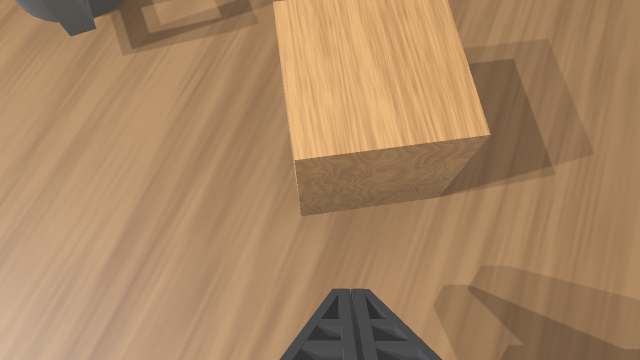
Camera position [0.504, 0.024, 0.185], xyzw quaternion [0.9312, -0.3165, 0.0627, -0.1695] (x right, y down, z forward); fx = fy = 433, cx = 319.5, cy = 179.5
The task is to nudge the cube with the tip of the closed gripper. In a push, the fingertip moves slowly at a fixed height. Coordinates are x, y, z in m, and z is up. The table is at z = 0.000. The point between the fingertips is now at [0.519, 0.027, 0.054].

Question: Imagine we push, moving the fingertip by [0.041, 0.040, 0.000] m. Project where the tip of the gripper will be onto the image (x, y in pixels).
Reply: [370, 128]

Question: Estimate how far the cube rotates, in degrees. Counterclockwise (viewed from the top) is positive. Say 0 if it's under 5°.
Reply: 0

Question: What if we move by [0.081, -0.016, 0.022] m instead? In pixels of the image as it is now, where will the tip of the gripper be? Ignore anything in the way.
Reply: [621, 158]

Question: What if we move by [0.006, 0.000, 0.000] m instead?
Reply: [365, 290]

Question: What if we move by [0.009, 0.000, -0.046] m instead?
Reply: [358, 299]

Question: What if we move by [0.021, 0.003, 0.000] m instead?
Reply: [397, 249]
